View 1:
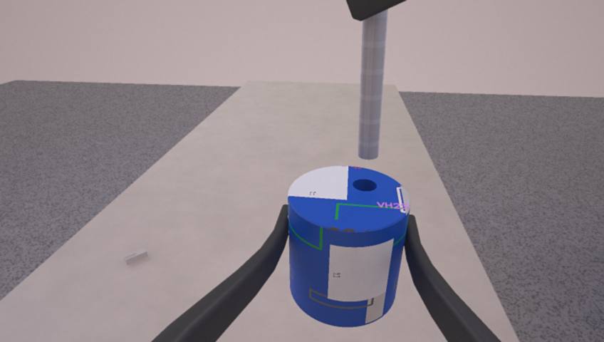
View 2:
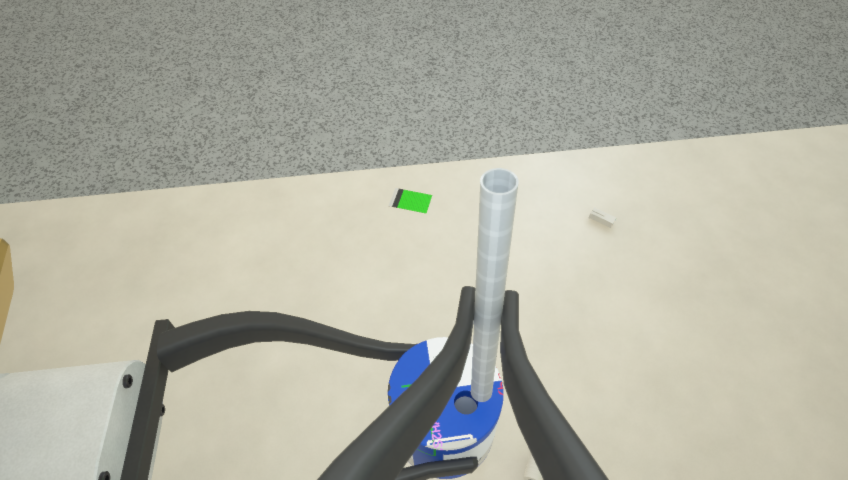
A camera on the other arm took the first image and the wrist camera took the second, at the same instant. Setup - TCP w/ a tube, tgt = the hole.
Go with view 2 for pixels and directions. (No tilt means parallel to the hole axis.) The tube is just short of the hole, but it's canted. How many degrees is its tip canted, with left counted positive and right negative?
-2°
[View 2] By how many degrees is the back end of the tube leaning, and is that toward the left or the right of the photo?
2°, toward the left.
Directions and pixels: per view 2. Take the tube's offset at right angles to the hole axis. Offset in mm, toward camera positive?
-1.1 mm
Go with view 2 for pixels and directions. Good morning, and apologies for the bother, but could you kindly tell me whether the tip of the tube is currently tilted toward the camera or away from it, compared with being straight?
Toward
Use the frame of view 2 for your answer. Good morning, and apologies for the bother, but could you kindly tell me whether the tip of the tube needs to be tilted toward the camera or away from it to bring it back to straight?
Away
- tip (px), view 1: (368, 155)
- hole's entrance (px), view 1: (364, 185)
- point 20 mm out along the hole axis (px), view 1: (369, 134)
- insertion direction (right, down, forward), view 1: [0.00, 0.88, 0.48]
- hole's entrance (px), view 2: (466, 402)
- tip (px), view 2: (481, 391)
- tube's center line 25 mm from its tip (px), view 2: (484, 359)
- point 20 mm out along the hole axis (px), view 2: (468, 381)
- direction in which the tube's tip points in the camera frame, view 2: [0.05, 0.63, 0.77]
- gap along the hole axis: 9.8 mm
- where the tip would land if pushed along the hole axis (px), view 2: (479, 401)
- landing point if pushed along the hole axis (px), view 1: (365, 178)
